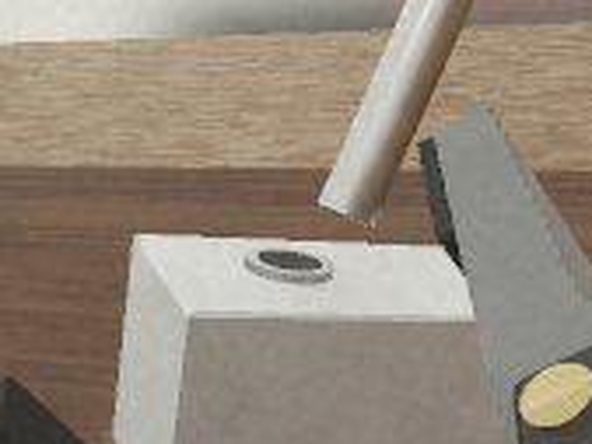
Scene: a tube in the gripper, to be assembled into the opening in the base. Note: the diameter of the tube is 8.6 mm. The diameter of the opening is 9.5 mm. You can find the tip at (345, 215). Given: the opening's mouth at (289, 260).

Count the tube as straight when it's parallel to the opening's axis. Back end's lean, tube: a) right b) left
a
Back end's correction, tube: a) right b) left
b
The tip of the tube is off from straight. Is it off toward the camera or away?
toward
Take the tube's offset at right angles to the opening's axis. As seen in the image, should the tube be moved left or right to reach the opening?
Left
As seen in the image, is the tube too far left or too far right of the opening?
Too far right
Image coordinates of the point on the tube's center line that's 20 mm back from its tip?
(403, 83)
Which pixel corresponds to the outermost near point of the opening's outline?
(287, 269)
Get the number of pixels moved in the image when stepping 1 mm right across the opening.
7.1
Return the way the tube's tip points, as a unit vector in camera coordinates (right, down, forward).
[-0.40, 0.91, 0.08]
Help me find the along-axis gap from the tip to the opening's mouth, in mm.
7.2
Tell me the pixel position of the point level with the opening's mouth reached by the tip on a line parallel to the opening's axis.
(337, 263)
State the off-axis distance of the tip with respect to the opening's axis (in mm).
7.1
